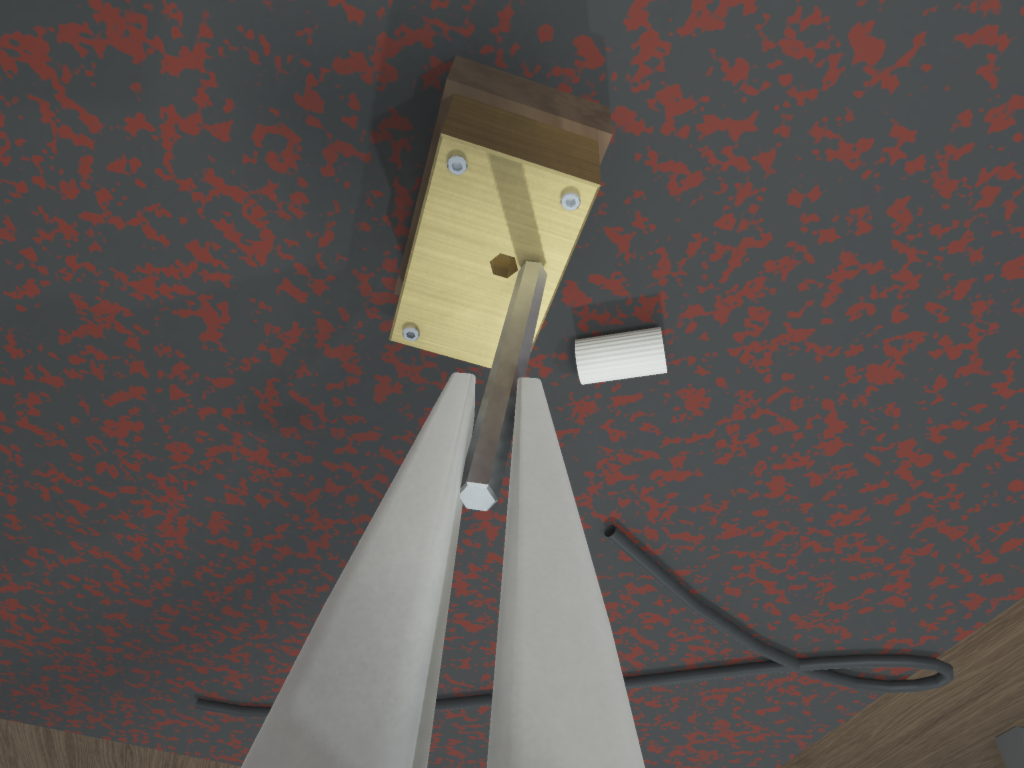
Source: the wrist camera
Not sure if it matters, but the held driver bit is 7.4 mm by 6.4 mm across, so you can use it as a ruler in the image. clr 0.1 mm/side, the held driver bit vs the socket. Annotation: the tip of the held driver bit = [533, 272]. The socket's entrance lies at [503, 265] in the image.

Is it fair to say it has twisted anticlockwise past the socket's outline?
Yes
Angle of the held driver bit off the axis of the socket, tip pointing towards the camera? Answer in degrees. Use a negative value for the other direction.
-3
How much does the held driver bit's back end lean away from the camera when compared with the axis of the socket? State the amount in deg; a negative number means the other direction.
-3
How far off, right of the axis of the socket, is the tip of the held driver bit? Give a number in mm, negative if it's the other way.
8
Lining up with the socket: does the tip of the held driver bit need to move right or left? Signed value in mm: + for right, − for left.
-8
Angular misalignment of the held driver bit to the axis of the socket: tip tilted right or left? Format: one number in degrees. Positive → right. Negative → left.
5
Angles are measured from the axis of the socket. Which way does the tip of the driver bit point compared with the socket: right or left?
Right
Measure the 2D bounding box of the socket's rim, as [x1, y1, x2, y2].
[489, 253, 517, 278]
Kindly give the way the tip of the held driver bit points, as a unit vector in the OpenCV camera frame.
[0.14, -0.60, 0.79]
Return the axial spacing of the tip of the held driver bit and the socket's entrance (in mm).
1
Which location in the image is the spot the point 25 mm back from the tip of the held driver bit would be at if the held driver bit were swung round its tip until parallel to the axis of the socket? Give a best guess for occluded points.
[528, 331]
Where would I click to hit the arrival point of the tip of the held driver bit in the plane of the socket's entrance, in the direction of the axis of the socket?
[533, 269]
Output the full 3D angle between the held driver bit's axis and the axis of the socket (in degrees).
6
